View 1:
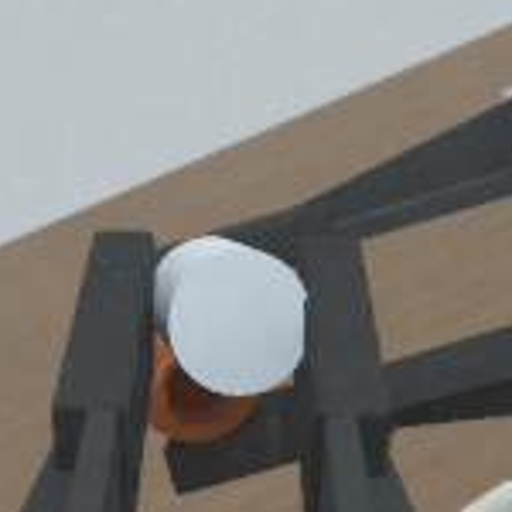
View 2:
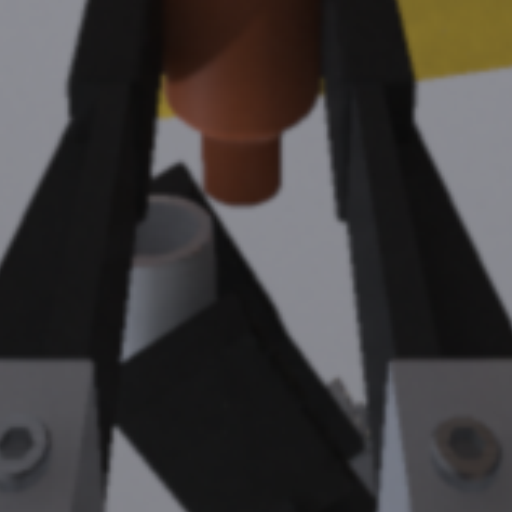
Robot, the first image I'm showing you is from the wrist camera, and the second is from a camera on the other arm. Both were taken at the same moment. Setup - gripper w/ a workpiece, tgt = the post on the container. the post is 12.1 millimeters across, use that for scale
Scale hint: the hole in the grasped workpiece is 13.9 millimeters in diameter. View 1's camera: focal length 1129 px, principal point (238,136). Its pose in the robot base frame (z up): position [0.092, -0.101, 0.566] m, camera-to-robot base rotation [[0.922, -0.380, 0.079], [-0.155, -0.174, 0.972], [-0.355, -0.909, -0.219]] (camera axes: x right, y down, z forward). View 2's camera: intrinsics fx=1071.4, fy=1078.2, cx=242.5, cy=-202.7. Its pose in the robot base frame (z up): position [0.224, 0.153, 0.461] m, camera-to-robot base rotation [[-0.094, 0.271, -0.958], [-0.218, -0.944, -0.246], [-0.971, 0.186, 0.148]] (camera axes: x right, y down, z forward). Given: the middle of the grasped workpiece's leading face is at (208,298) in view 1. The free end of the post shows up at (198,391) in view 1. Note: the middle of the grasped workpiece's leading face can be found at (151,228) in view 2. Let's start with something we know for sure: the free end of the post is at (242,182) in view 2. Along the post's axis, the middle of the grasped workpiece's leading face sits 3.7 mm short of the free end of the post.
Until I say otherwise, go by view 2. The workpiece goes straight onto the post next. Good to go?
Not yet. Swing the workpiece's back end 6° farther from the camera, pivoting on its leading end. Move the workpiece 13.5 mm right and 4.9 mm farther from the camera. Then push it straight on.
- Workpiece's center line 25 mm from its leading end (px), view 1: (239,320)
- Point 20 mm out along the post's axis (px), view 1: (203,420)
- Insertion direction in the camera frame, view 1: [-0.07, 0.03, 1.00]
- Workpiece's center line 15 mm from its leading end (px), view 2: (156,321)
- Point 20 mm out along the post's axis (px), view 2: (242,294)
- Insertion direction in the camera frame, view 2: [0.00, -0.96, -0.27]
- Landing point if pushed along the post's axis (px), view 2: (150,206)
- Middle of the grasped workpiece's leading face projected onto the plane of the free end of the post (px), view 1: (207,295)
